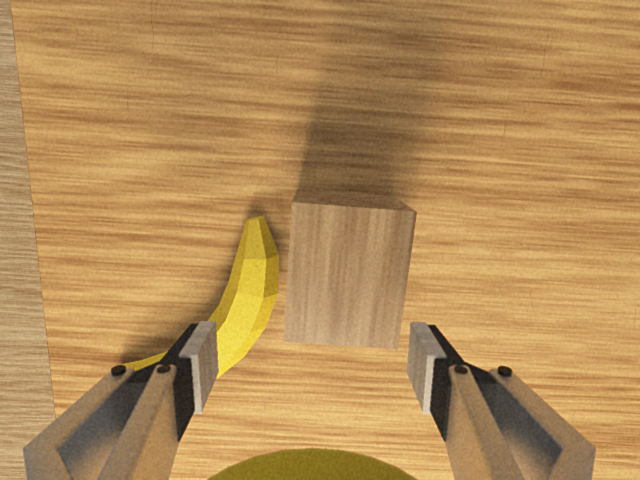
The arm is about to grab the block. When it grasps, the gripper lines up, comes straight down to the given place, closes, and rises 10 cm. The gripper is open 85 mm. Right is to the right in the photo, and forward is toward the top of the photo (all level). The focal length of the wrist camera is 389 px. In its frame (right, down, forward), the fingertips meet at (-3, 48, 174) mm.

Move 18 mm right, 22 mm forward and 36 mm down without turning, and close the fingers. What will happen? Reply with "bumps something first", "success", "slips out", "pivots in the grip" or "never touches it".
success

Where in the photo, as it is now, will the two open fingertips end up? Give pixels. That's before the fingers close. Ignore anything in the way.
(266, 275) and (428, 276)

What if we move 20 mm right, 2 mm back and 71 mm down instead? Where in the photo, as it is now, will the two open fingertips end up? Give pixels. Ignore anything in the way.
(277, 291) and (412, 292)

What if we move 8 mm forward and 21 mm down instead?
(226, 310) and (399, 311)

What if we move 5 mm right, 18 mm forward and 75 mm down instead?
(253, 260) and (389, 261)

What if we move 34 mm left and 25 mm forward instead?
(134, 293) and (332, 294)

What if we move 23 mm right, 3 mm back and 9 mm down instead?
(271, 341) and (451, 342)

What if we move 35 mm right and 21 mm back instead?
(297, 388) and (481, 388)

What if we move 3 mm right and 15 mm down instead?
(230, 331) and (405, 331)

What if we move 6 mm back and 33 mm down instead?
(233, 325) and (393, 325)
